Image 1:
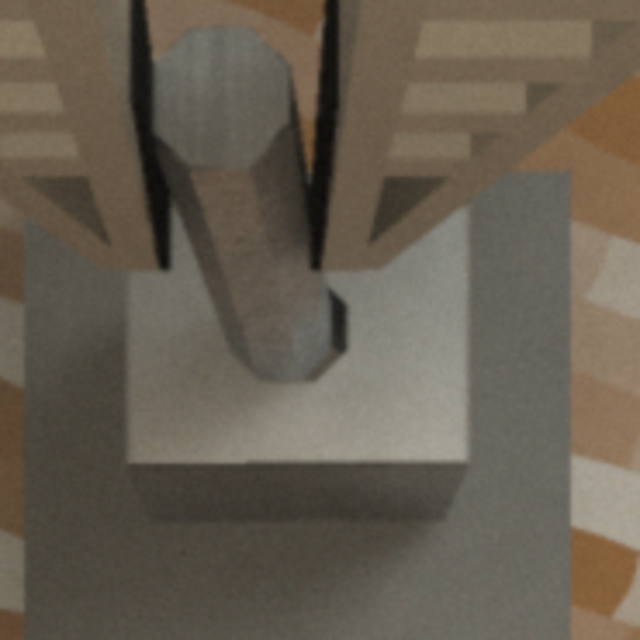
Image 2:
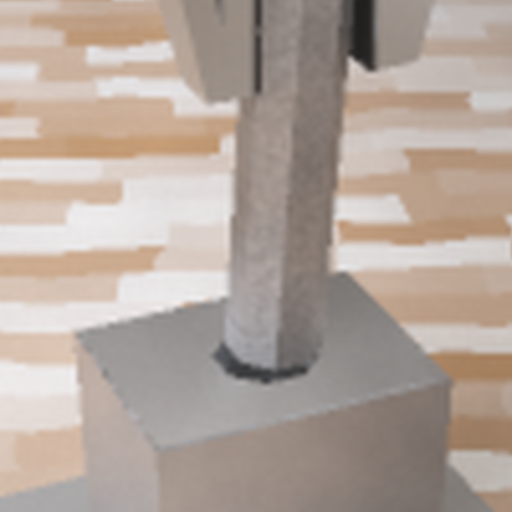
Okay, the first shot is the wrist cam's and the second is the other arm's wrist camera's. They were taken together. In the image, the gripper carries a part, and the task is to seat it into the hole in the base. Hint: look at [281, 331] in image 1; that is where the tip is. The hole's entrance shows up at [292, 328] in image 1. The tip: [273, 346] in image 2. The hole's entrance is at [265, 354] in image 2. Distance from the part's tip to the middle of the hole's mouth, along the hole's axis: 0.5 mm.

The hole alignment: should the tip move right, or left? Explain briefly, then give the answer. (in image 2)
Tip at [273, 346], hole at [265, 354]
Gap along the axis ≈ 0.5 mm
Pushed straight in, it lands at [273, 350]
Its miss has a component of 7.5 px right
Scale that way ≈ 9.73 px/mm
Offset = 7.5 / 9.73 = 0.8 mm
=> Left
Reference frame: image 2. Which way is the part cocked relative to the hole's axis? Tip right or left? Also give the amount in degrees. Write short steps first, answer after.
Tip at [273, 346]
30 mm back along its center line: [293, 67]
If it were straight, that would be at [273, 69]
The difference has a component of 20.9 px right
At about 10.8 px/mm, that's 20.9 / 10.8 = 1.9 mm
Its rear end leans asin(1.9 / 30) = 4° that way, so its tip points left
=> Left, 4 deg
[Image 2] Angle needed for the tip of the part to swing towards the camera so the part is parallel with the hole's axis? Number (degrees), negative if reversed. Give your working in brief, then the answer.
If it were straight, the part would be seen about 58° from end-on
It's seen about 60° from end-on
Its rear end leans 60 - 58 = 2° away from the camera, so its tip points towards the camera
=> -2
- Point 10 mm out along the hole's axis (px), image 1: [292, 295]
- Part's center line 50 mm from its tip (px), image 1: [223, 114]
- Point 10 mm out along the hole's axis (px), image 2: [265, 268]
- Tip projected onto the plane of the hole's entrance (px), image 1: [281, 333]
